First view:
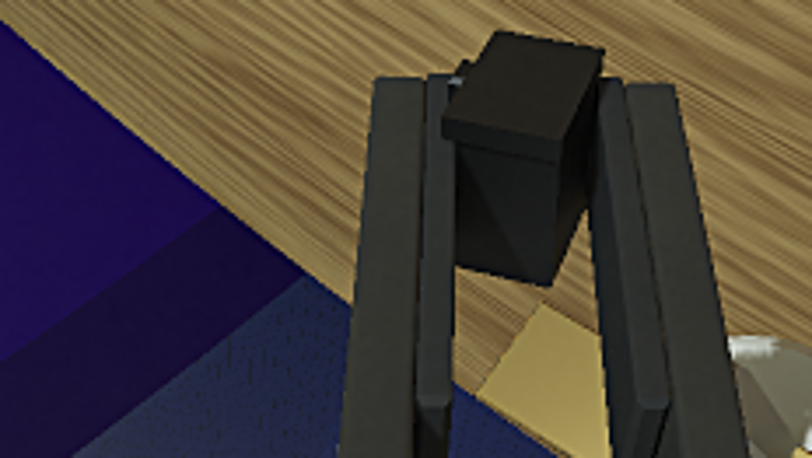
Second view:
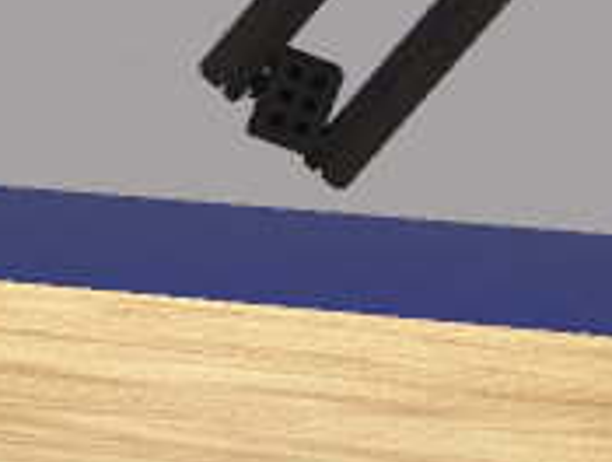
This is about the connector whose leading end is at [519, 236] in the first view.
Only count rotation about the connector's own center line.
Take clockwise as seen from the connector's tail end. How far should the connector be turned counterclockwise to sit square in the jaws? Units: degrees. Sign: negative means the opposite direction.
19.7
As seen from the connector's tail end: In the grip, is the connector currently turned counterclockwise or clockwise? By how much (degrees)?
19.7 degrees clockwise
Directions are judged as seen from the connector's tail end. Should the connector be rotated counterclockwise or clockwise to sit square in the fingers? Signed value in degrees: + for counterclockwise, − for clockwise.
19.7
